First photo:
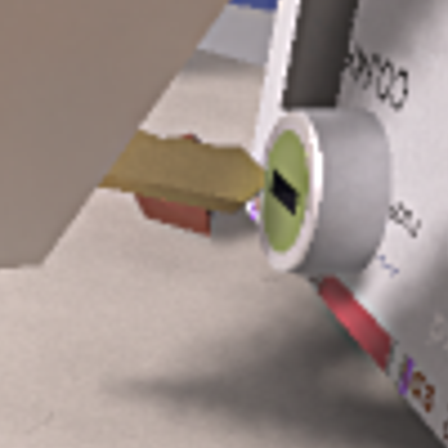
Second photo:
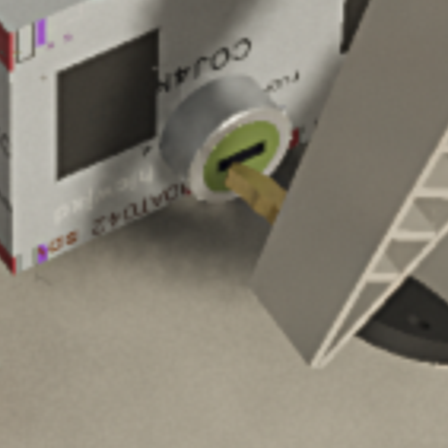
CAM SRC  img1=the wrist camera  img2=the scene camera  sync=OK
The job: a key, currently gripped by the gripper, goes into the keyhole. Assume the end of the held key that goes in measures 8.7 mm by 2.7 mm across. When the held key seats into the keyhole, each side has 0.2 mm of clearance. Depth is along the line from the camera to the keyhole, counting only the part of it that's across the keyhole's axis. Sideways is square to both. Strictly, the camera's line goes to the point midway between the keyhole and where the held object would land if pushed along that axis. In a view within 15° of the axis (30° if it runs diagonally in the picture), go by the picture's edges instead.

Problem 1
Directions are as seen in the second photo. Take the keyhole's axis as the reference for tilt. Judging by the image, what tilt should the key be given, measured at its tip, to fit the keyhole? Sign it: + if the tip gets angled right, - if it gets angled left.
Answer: 5°

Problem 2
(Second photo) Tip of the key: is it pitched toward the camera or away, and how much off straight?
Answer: Away, 9°

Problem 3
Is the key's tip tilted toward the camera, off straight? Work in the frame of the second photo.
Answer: No.

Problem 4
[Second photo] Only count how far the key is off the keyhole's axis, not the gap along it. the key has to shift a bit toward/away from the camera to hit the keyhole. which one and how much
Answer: away, 1 mm

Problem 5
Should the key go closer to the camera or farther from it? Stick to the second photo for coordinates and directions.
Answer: Farther

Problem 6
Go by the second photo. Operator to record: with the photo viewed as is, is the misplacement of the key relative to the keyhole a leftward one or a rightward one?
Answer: Leftward

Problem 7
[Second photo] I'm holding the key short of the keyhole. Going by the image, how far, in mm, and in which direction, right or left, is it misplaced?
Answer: 2 mm, left

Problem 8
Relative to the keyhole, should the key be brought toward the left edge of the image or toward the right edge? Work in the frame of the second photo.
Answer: It should be brought toward the right edge.

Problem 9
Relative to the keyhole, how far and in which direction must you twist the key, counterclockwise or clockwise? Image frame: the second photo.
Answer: Twist it 35° counterclockwise.

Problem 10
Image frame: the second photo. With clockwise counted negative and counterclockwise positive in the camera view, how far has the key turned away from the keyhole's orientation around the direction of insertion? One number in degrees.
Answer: -35°

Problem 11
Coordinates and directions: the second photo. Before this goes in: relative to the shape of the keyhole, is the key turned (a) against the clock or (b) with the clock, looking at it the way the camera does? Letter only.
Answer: b
